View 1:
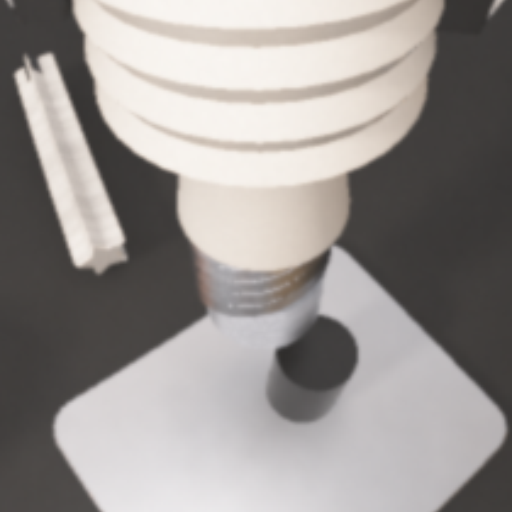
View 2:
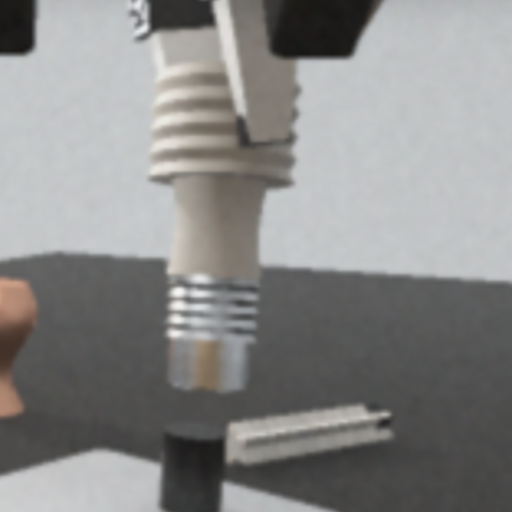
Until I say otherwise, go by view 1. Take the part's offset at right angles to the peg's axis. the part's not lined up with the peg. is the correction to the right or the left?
to the right
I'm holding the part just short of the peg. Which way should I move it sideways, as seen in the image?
Right.
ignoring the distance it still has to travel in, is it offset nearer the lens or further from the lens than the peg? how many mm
further from the lens, 3.2 mm
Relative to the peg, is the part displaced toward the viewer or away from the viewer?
Away from the viewer
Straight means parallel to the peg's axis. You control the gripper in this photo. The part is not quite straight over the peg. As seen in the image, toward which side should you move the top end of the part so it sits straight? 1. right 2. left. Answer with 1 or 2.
1
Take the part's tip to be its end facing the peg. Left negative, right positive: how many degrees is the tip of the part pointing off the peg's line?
5°
